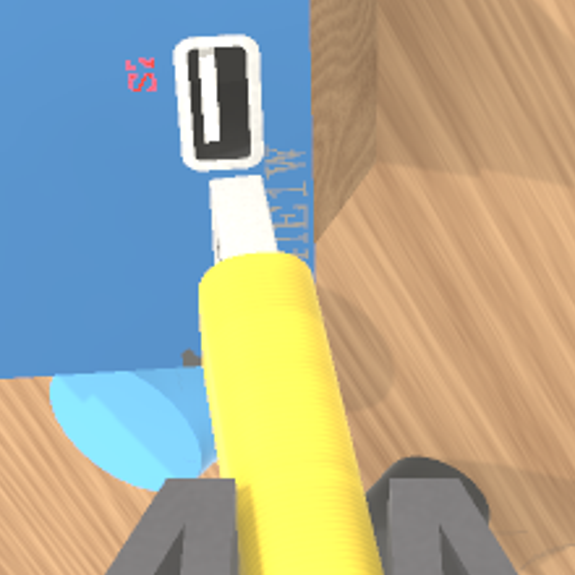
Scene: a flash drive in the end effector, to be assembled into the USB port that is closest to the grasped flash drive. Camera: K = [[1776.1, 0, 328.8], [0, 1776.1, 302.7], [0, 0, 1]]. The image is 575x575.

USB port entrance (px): (219, 104)
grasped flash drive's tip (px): (237, 228)
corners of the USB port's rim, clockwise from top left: (186, 48), (245, 45), (251, 158), (195, 161)
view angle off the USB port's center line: 37°
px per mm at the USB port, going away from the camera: 8.9
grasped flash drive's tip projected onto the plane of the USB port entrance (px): (232, 146)
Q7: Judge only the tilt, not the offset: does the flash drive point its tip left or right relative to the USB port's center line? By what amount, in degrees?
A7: 5° left
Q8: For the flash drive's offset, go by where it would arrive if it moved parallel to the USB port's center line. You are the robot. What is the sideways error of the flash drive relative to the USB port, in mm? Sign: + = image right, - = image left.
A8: +0.9 mm
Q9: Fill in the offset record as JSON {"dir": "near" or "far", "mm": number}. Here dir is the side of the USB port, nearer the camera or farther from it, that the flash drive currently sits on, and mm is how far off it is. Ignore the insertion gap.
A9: {"dir": "far", "mm": 4.8}
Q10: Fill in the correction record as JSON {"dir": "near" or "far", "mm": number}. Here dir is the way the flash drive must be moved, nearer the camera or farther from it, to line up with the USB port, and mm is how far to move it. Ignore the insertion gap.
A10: {"dir": "near", "mm": 4.8}
